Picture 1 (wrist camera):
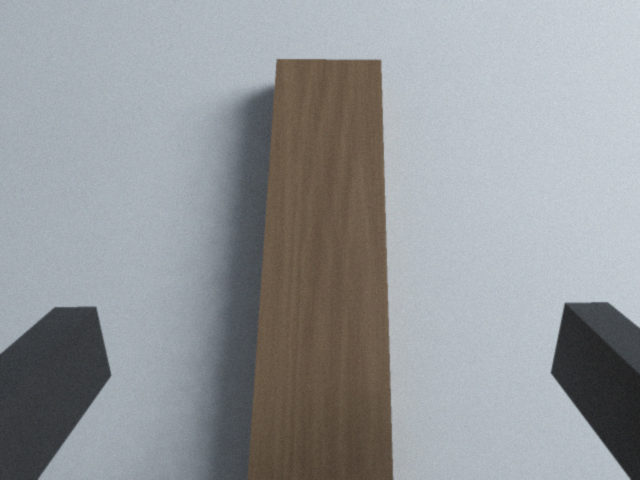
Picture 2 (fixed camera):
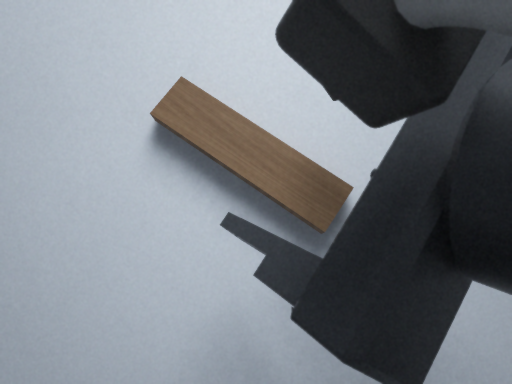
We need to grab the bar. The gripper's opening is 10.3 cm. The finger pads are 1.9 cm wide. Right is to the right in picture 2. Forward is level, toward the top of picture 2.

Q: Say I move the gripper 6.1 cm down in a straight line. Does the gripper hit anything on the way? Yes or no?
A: Yes
